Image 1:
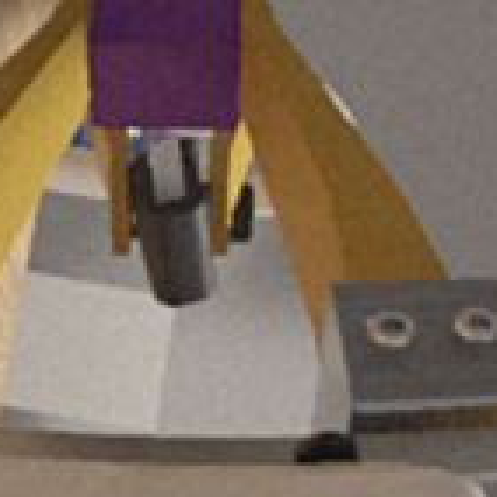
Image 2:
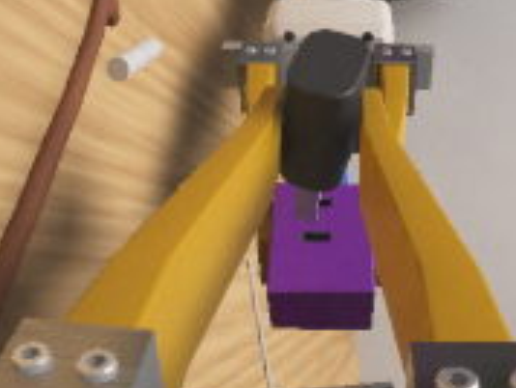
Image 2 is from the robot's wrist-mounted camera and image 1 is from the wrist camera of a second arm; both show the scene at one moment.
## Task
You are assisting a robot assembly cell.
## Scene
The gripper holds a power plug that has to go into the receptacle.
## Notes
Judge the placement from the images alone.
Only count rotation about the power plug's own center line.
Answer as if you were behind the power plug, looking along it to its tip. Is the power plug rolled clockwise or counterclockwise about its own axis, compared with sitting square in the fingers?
clockwise
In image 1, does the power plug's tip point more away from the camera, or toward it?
toward
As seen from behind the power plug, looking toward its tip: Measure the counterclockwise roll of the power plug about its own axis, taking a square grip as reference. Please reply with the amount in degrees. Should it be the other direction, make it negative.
-14
